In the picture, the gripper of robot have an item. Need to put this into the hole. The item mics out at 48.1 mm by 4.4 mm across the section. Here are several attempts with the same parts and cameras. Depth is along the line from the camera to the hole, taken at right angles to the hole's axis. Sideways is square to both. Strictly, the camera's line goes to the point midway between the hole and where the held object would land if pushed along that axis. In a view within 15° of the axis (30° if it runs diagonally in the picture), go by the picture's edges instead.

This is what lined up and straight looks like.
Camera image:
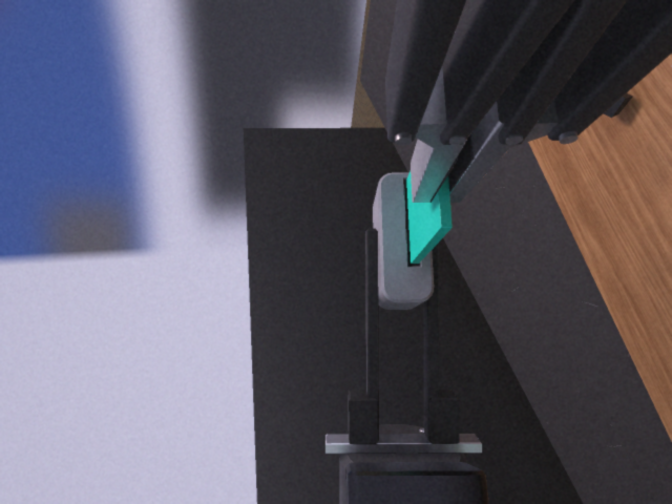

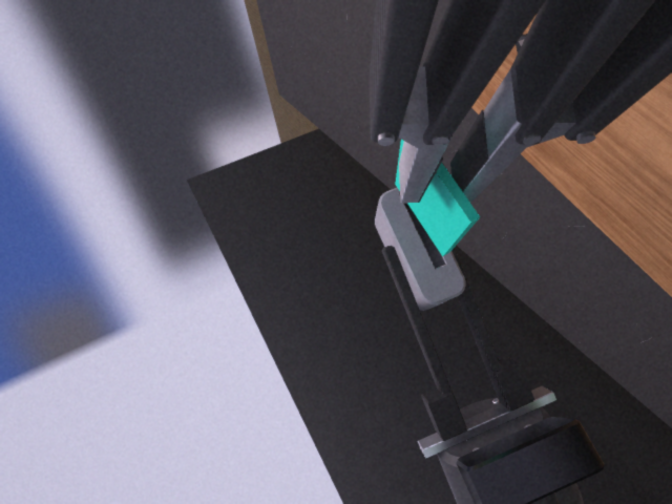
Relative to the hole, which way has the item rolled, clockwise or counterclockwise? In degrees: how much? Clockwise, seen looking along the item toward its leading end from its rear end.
Counterclockwise, 7°

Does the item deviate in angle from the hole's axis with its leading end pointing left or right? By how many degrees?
Right, 3°

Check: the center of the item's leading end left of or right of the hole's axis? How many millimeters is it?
Left, 3.1 mm

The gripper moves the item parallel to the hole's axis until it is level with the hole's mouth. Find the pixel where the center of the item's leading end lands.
(416, 227)

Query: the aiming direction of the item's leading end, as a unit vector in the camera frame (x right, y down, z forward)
[0.10, 0.20, 0.98]

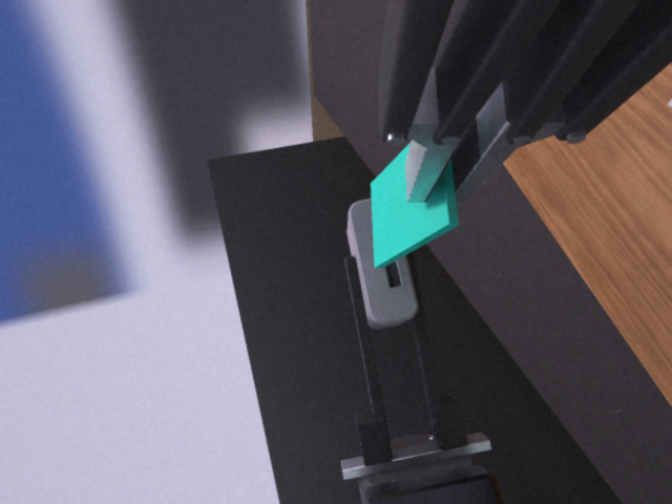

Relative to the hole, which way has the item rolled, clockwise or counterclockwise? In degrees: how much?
Clockwise, 10°

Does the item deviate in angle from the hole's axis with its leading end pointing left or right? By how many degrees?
Left, 18°

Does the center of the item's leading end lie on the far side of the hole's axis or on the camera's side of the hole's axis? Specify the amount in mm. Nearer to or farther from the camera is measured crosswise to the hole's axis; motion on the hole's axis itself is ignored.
Far side, 2.9 mm

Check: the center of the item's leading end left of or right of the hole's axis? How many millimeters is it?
Left, 8.8 mm

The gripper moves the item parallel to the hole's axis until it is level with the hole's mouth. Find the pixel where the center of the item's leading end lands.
(373, 234)

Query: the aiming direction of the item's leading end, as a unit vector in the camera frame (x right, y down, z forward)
[-0.34, 0.28, 0.90]

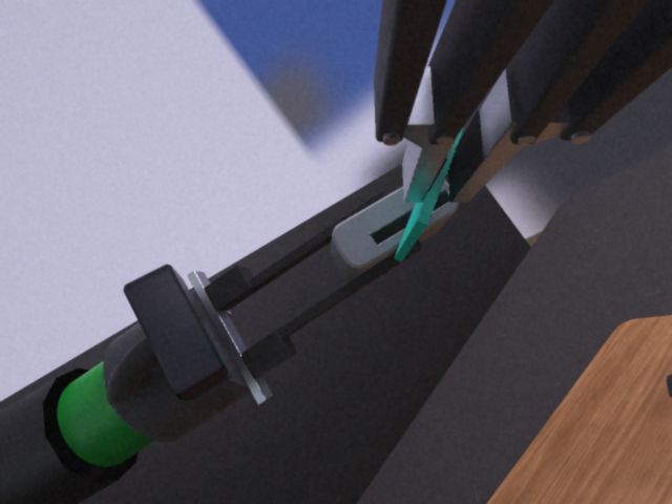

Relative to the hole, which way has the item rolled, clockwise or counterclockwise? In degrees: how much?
Counterclockwise, 36°

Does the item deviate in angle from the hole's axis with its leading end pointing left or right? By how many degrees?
Right, 2°

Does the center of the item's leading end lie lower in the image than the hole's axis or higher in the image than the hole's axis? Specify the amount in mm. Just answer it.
Lower, 2.4 mm

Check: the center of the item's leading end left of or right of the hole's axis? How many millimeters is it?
Right, 0.2 mm

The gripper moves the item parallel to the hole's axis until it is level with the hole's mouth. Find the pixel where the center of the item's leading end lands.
(412, 221)

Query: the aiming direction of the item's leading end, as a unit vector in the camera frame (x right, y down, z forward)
[0.01, 0.23, 0.97]

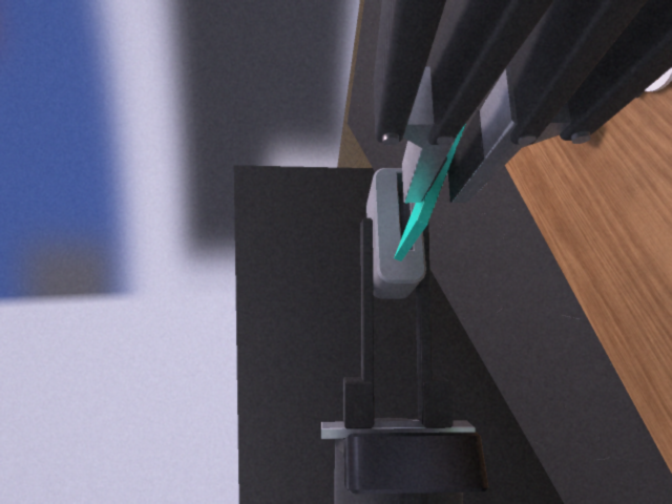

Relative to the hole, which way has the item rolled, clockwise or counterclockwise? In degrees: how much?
Clockwise, 23°

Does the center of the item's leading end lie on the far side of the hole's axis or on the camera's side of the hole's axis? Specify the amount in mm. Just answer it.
Camera's side, 11.8 mm

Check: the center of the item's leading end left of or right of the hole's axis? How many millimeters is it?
Right, 6.7 mm

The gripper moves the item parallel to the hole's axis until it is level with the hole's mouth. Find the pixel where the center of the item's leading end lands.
(407, 231)

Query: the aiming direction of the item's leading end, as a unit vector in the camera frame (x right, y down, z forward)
[0.01, 0.23, 0.97]

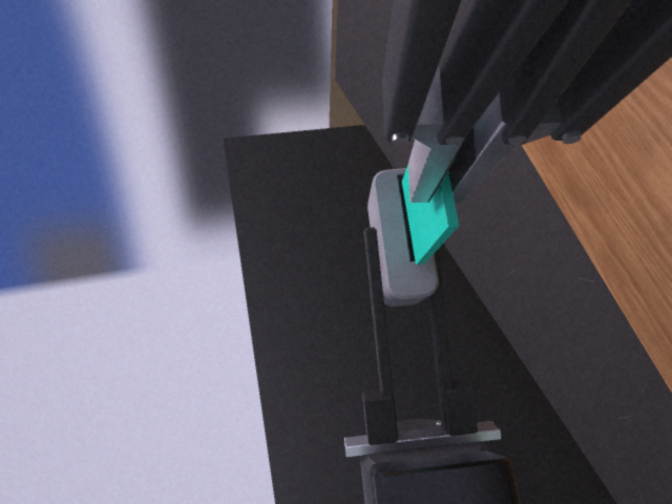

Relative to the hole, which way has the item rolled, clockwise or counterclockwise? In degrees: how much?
Counterclockwise, 1°

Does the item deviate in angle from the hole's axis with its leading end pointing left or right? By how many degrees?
0°

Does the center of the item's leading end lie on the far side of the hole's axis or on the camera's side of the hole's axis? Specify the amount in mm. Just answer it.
Camera's side, 2.2 mm

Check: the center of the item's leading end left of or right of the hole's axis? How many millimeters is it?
Right, 2.7 mm

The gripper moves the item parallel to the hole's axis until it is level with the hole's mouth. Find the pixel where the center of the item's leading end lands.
(412, 222)

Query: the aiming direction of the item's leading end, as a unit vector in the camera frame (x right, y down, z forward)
[0.01, 0.24, 0.97]

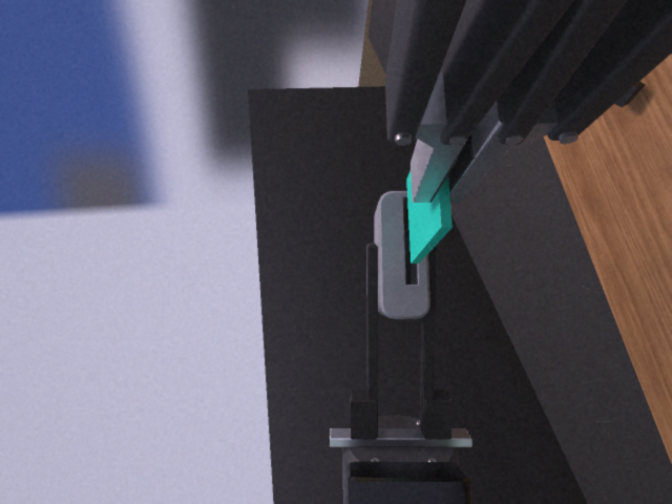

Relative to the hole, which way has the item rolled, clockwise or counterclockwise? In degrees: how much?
0°

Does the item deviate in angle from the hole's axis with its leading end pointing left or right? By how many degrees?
Left, 1°

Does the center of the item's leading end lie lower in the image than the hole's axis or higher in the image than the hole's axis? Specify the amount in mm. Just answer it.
Higher, 9.1 mm

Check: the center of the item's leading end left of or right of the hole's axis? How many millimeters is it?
Left, 0.6 mm

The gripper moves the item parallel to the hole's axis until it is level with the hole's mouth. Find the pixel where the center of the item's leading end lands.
(409, 224)

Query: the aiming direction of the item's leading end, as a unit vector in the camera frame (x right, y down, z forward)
[0.01, 0.23, 0.97]

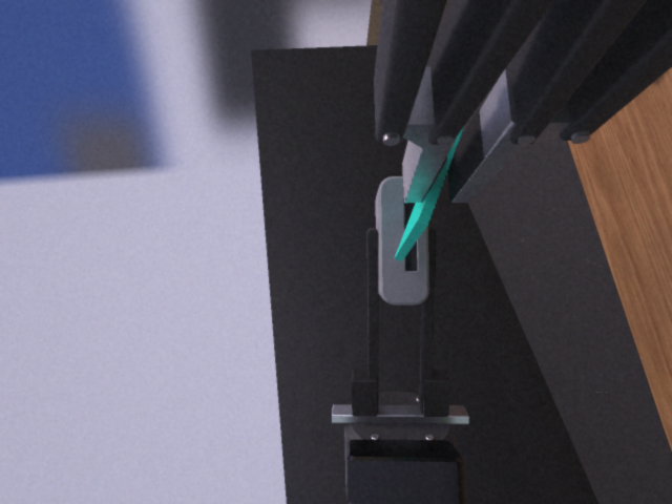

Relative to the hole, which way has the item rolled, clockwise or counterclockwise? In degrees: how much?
Clockwise, 22°

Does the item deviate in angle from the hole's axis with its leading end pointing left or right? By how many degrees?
Left, 2°

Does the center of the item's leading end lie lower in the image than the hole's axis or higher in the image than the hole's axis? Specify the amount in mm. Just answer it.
Higher, 2.5 mm

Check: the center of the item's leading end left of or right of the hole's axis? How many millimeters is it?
Left, 0.1 mm

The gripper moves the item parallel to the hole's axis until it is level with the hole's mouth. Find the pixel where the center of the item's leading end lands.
(410, 222)

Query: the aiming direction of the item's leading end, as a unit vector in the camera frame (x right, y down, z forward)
[0.01, 0.23, 0.97]
